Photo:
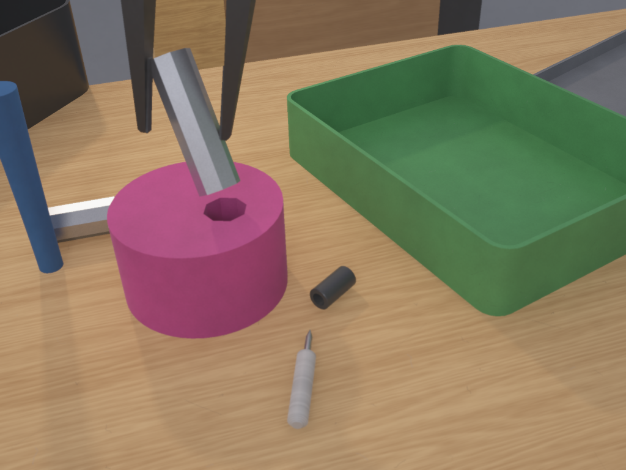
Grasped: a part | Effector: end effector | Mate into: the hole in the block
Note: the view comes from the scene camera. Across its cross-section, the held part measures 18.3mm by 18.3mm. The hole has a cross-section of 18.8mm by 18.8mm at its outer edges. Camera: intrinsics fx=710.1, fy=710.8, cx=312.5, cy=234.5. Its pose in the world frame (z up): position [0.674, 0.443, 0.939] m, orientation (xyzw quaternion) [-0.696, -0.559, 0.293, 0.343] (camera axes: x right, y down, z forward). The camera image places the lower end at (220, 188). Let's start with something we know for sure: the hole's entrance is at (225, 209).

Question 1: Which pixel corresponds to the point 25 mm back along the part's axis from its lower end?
(199, 135)
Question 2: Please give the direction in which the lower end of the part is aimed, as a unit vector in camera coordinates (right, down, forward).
[0.34, 0.92, 0.19]
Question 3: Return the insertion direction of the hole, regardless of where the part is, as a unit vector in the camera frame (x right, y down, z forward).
[0.02, 0.80, 0.59]
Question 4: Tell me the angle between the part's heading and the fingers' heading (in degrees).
26
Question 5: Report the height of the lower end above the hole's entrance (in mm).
10.5
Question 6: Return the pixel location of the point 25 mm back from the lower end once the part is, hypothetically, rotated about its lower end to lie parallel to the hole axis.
(214, 139)
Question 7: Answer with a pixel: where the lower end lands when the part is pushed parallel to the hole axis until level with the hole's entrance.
(222, 208)
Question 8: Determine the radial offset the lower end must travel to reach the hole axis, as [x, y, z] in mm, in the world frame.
[1.2, 1.1, 0.0]
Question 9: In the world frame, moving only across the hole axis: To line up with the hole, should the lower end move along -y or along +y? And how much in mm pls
1.1 mm +y
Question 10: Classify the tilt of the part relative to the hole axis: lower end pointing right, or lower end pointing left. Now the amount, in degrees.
14° right
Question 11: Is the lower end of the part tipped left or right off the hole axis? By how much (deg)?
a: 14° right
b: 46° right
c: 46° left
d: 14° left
a
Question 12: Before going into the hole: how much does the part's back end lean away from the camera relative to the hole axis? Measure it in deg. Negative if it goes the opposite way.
27
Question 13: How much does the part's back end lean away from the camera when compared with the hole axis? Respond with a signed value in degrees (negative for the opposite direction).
27
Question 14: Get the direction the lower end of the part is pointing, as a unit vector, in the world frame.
[0.45, 0.23, -0.86]
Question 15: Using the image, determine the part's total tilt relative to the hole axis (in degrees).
31
